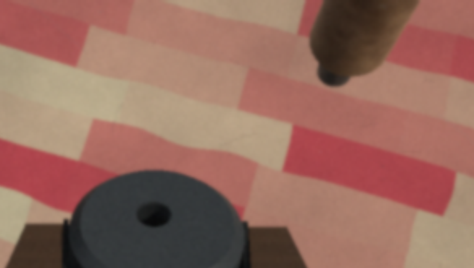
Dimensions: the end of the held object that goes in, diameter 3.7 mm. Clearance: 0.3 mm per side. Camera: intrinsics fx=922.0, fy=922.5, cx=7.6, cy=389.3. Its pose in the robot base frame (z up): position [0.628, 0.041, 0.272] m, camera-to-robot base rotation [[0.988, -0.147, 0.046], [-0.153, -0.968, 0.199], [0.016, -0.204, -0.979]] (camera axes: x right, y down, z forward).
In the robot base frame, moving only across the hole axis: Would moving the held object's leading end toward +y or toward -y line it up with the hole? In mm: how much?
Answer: +y, 4.4 mm
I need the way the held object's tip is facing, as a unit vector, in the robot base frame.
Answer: [0.07, -0.03, -1.00]
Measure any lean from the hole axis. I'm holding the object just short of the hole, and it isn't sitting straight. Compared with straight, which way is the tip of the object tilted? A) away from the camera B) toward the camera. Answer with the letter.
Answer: A
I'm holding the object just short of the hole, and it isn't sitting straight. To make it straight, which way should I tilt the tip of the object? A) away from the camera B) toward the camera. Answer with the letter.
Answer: B
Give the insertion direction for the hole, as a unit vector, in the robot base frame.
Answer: [0.00, -0.38, -0.93]
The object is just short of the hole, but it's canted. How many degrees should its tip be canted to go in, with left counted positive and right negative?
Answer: -4°
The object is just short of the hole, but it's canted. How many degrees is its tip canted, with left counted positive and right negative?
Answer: +4°
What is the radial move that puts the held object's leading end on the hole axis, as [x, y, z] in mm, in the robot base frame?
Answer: [-16.3, 4.4, -1.8]
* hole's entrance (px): [153, 214]
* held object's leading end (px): [333, 72]
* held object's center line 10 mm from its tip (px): [363, 13]
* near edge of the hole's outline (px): [150, 225]
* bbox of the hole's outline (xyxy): [137, 202, 170, 226]
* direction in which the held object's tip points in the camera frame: [0.06, 0.22, 0.97]
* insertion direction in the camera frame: [0.04, 0.56, 0.83]
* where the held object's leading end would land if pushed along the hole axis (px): [288, 223]
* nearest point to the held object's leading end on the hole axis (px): [172, 64]
